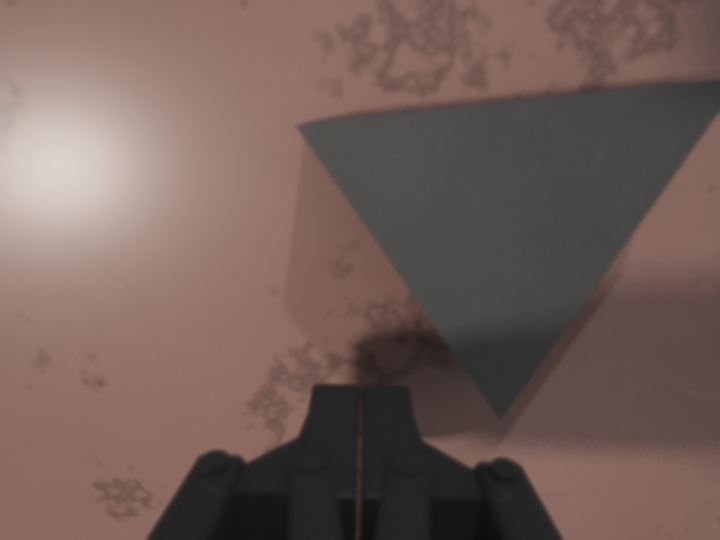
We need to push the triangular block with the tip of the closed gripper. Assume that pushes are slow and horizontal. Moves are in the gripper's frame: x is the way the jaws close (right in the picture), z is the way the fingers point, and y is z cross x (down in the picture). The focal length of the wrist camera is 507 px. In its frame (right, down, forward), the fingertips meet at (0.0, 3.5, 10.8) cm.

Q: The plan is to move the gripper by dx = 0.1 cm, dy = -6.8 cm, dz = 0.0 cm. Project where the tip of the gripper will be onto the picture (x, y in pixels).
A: (371, 95)

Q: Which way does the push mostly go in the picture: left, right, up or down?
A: up

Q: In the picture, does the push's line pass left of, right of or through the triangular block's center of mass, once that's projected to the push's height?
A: Left of it

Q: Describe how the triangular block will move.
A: It slides, and turns clockwise by about 30° (seen from above).
